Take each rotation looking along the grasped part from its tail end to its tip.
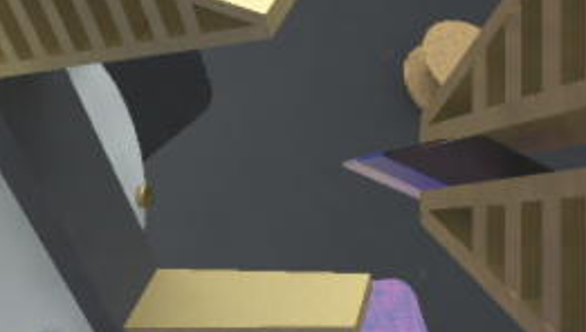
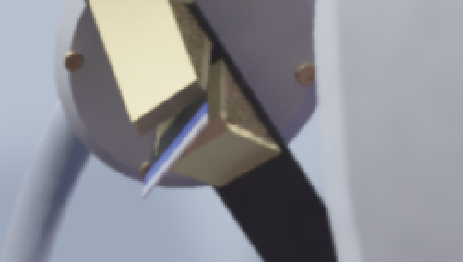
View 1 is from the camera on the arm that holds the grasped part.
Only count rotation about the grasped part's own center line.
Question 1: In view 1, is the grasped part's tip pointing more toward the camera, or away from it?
Away

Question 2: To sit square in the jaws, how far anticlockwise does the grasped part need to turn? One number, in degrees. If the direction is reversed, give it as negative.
19.8
